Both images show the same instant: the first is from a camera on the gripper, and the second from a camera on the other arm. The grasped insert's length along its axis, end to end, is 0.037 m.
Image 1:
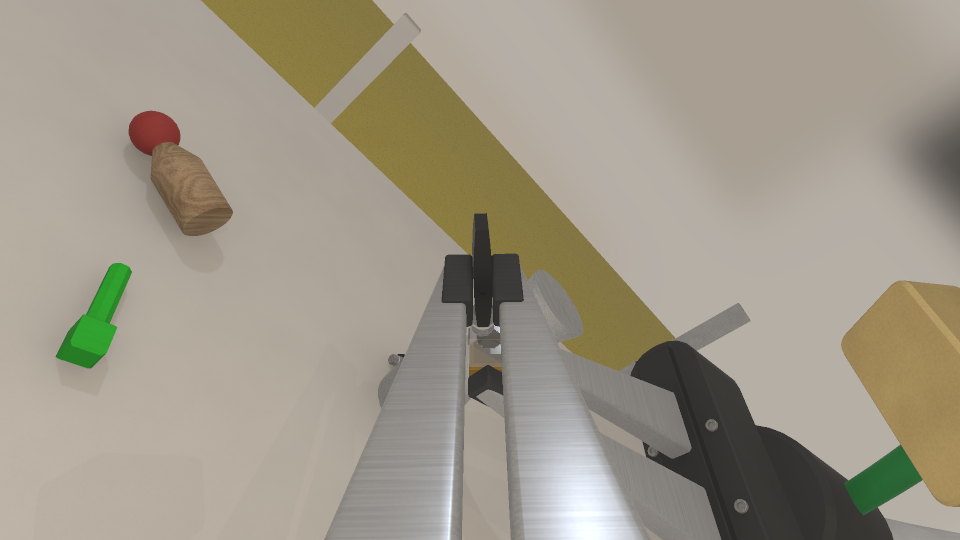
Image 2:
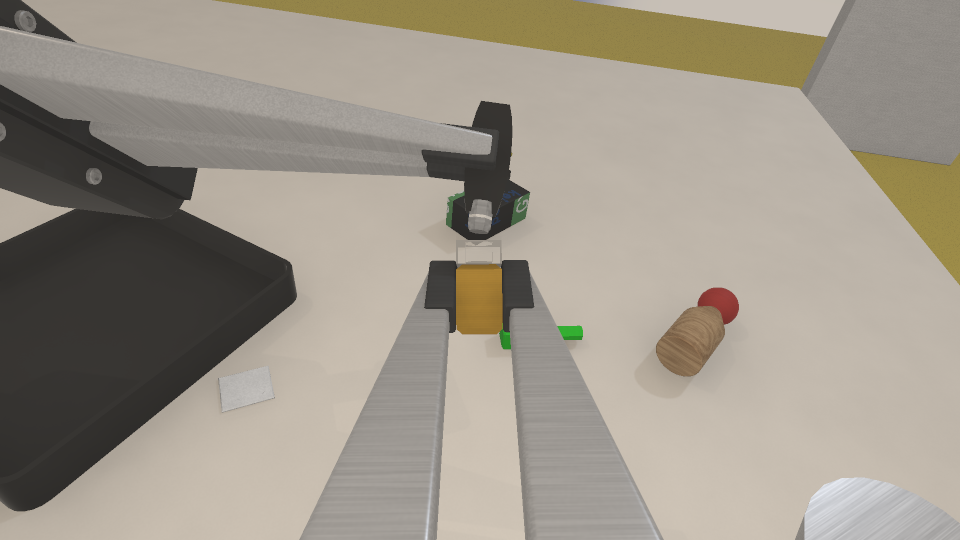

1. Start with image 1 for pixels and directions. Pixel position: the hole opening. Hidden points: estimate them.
x=489, y=338

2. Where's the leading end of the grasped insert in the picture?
x=482, y=330

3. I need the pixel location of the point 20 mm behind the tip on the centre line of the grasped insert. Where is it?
x=482, y=275

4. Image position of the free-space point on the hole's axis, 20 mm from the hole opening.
x=491, y=291

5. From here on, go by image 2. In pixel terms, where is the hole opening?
x=478, y=243

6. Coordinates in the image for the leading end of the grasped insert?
x=478, y=231

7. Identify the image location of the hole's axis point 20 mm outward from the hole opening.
x=478, y=170

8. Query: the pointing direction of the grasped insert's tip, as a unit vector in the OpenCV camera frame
[-0.13, 0.98, -0.15]

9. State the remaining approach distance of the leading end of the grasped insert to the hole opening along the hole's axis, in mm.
3.6 mm

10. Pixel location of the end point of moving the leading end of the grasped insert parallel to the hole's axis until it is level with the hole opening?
x=478, y=244

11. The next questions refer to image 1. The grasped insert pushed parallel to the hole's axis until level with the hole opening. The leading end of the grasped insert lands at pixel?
x=482, y=338

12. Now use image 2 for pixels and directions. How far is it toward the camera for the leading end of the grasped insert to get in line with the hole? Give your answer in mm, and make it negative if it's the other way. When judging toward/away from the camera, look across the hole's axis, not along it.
1.9

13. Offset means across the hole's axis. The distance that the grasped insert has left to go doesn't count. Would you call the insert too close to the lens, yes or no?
No

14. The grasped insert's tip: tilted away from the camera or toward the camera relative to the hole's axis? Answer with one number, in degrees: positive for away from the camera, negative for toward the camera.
-2

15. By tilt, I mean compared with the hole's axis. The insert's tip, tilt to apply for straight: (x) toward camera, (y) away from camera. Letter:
y

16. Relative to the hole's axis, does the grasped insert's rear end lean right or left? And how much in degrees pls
8° right

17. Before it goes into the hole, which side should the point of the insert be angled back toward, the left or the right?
It should be angled back toward the right.

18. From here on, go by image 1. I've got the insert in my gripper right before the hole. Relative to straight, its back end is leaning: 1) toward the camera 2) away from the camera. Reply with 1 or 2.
2

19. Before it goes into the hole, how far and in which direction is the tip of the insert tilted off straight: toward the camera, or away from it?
8° toward the camera
